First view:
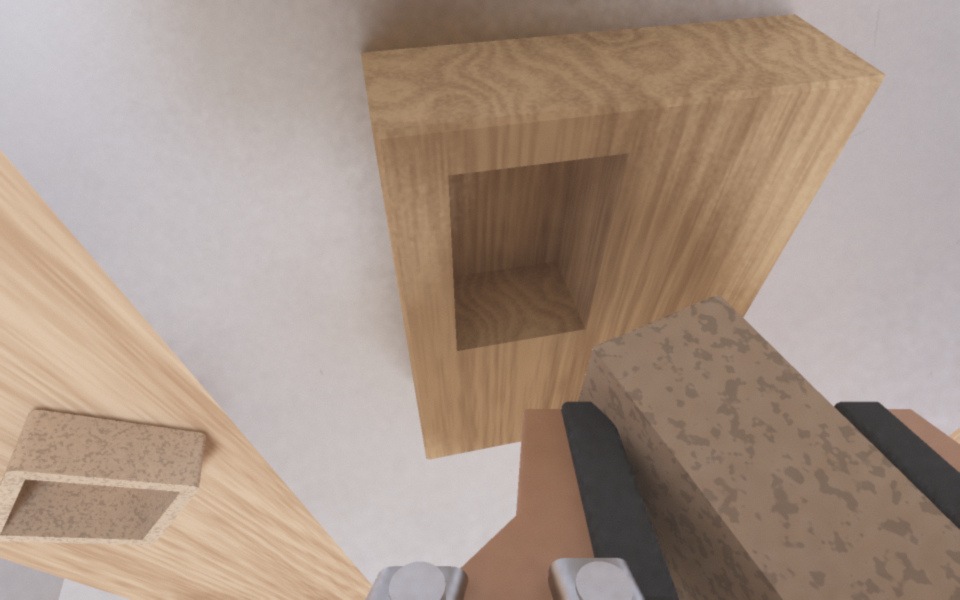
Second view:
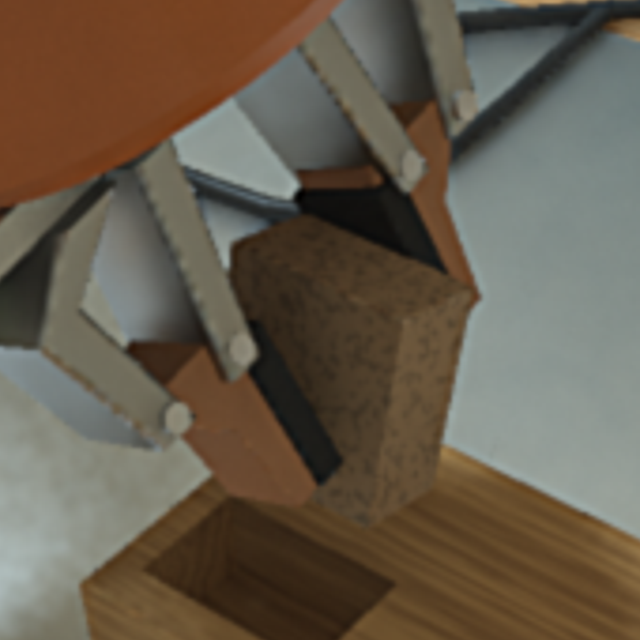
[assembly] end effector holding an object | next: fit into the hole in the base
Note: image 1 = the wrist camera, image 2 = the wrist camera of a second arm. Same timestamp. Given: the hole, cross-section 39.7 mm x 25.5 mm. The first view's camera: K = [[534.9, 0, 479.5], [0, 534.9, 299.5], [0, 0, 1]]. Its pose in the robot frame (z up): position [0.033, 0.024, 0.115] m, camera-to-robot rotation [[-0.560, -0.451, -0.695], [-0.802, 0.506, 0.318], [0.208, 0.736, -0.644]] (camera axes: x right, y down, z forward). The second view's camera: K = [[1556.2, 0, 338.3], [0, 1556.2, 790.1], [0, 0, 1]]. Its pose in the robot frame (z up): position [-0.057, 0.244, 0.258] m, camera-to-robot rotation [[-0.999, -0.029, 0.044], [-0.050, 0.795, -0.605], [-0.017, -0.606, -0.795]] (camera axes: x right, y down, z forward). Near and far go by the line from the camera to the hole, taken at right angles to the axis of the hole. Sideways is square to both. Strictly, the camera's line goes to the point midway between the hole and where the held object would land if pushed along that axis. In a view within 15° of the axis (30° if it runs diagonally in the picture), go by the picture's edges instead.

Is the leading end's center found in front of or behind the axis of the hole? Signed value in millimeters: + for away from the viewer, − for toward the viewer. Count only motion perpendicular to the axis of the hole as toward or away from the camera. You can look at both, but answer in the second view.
3.3

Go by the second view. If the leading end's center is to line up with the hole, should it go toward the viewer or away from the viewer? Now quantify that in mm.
toward, 3.3 mm

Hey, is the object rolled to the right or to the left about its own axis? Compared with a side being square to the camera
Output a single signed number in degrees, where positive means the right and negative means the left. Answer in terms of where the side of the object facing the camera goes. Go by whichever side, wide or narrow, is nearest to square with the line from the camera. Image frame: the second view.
-33

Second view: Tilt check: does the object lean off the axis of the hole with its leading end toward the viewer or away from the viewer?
toward

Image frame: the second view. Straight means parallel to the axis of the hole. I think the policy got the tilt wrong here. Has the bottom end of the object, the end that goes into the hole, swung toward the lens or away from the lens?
toward

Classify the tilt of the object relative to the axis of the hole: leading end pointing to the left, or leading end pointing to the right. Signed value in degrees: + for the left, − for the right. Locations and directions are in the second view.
9

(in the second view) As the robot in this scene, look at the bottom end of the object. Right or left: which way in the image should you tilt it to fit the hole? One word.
right

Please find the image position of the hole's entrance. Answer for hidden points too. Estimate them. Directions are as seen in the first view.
[530, 267]

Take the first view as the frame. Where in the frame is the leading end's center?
[628, 389]

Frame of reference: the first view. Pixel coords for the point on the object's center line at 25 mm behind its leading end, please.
[751, 551]

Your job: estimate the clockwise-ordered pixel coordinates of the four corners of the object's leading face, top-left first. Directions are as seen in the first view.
[591, 345], [718, 293], [652, 418], [558, 463]

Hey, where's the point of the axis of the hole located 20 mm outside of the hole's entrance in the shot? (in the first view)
[568, 366]

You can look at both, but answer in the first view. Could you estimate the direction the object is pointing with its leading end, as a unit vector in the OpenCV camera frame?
[-0.43, -0.69, 0.58]

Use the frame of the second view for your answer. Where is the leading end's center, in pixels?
[322, 468]

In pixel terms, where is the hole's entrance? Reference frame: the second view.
[268, 576]

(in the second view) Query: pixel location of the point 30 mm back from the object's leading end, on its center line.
[346, 304]

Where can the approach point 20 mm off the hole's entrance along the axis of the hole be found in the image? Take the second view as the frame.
[262, 493]

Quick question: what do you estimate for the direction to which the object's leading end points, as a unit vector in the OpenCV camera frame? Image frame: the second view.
[-0.14, 0.73, 0.67]

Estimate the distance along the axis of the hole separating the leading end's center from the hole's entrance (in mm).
22.1 mm

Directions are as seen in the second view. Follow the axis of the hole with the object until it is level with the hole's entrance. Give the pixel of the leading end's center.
[325, 561]

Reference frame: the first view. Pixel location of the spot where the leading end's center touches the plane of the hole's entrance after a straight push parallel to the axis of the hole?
[579, 282]

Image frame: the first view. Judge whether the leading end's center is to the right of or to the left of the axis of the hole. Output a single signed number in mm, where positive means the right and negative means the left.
6.6

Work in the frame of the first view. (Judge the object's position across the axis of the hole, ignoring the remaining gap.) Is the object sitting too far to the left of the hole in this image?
No
